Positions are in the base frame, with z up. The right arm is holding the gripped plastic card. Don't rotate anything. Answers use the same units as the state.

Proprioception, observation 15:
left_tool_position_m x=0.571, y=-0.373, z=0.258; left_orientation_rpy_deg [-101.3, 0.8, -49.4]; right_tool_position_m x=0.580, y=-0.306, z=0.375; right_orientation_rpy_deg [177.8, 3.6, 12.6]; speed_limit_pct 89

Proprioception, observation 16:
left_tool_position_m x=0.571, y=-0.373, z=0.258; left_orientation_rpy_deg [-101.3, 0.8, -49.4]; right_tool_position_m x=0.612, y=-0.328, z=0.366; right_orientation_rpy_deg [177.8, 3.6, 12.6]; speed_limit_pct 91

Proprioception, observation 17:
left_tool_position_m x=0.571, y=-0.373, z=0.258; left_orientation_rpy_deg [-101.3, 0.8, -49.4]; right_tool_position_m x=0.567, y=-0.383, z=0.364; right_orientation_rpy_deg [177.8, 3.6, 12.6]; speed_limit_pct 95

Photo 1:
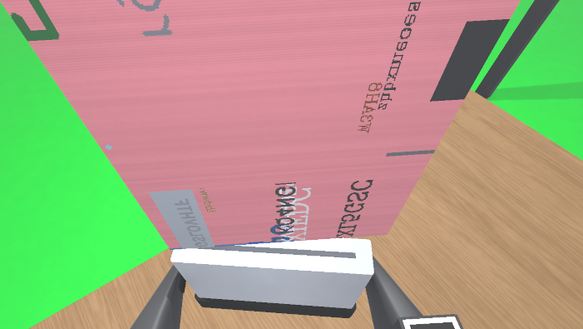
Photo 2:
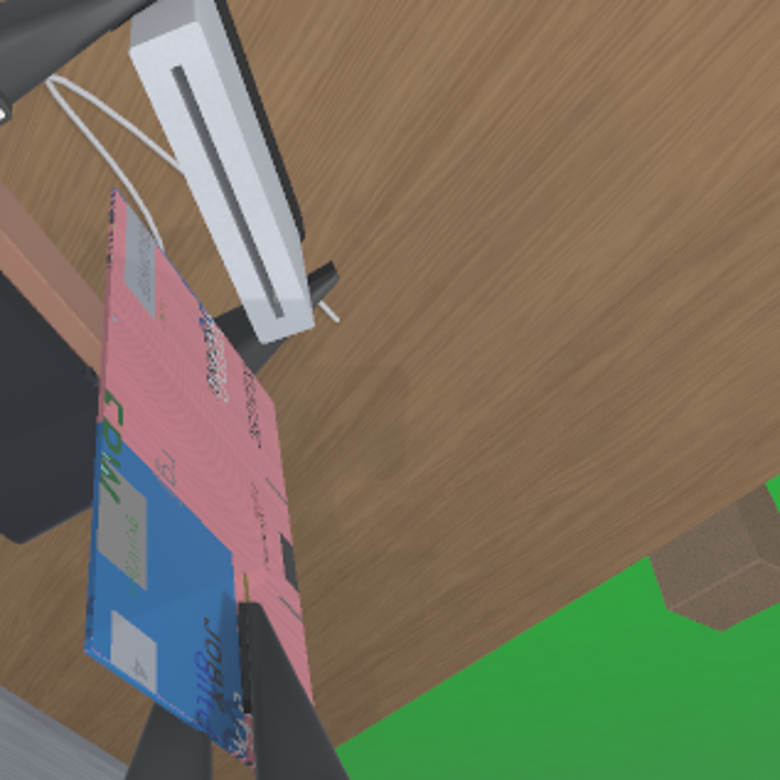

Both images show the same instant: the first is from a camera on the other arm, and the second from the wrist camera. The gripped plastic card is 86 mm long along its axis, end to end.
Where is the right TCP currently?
x=0.567, y=-0.383, z=0.364
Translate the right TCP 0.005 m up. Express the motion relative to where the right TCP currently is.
x=0.000, y=0.000, z=0.005
